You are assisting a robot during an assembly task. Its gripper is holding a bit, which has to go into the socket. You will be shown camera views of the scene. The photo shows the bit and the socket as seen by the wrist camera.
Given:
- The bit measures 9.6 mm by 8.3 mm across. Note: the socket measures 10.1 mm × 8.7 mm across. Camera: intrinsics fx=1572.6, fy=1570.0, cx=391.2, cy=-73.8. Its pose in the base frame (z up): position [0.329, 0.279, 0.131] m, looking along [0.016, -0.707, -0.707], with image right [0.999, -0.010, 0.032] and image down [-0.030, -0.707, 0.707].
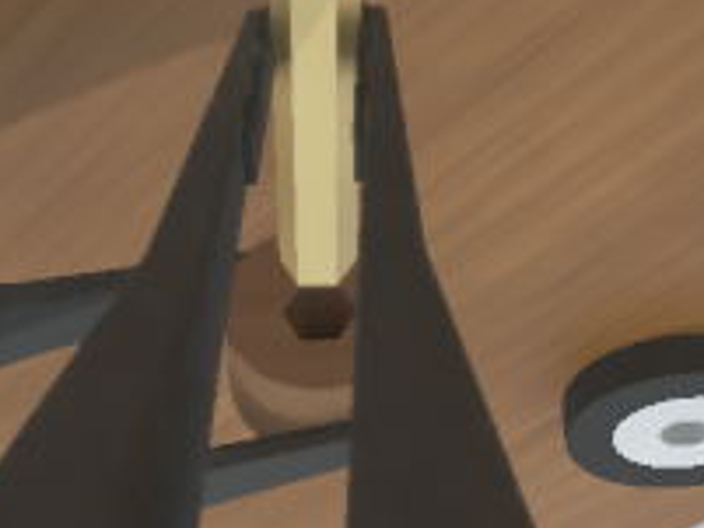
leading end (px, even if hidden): [318, 261]
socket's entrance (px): [319, 312]
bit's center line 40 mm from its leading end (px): [315, 28]
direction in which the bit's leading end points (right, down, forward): [-0.02, 0.77, 0.64]
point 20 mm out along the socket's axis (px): [313, 215]
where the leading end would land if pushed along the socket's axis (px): [323, 340]
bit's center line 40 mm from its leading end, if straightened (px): [302, 28]

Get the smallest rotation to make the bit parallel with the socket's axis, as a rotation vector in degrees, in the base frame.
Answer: [0, 0, 2]

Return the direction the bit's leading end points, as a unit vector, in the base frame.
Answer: [-0.03, -1.00, 0.09]

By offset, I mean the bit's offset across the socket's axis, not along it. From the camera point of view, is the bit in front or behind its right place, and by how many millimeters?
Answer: In front, 4.6 mm

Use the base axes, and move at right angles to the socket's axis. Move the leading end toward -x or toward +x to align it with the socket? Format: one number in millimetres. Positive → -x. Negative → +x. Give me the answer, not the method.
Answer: 0.5

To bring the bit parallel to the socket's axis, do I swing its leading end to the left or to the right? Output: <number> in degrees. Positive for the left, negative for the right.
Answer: -2

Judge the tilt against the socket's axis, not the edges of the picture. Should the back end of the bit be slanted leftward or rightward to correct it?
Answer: It should be slanted leftward.

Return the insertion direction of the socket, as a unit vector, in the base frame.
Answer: [0.00, -1.00, 0.09]

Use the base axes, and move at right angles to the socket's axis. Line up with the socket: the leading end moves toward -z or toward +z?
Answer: -z

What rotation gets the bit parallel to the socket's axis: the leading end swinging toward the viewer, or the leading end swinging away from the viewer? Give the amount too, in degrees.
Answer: 0°

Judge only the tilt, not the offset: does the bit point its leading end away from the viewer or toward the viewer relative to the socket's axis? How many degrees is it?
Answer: 0°
